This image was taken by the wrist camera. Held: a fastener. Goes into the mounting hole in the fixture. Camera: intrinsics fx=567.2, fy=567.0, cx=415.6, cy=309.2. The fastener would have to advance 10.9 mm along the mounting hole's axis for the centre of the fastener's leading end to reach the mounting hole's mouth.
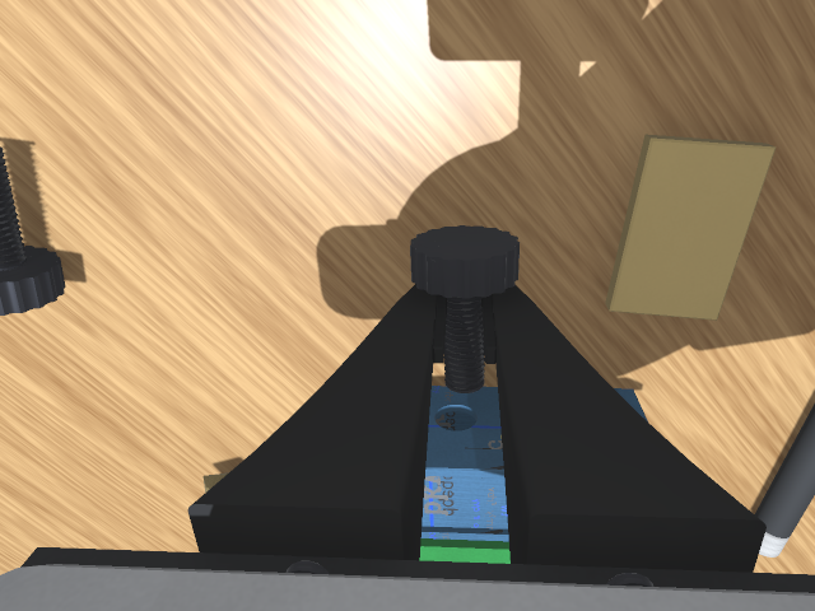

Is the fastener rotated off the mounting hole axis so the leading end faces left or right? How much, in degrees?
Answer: 0°
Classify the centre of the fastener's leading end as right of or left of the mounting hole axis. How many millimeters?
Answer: Right, 2.6 mm
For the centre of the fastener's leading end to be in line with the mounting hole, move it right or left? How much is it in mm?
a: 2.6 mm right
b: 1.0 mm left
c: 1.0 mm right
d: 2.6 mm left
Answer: d
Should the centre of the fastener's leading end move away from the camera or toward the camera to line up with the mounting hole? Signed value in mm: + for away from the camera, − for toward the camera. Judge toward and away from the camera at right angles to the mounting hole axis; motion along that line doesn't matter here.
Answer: -2.2
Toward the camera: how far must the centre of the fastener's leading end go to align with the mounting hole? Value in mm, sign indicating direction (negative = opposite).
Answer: 2.2
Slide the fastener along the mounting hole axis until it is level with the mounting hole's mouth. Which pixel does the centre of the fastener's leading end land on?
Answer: (464, 413)
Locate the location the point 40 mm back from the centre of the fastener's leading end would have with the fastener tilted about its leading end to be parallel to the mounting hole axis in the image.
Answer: (465, 257)
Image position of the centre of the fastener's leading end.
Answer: (464, 383)
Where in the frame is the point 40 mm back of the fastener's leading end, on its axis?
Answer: (464, 255)
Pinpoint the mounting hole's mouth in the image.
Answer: (455, 417)
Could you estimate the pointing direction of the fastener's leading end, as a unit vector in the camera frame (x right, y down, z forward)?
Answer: [0.04, 0.90, 0.43]
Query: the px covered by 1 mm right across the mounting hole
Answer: 3.3
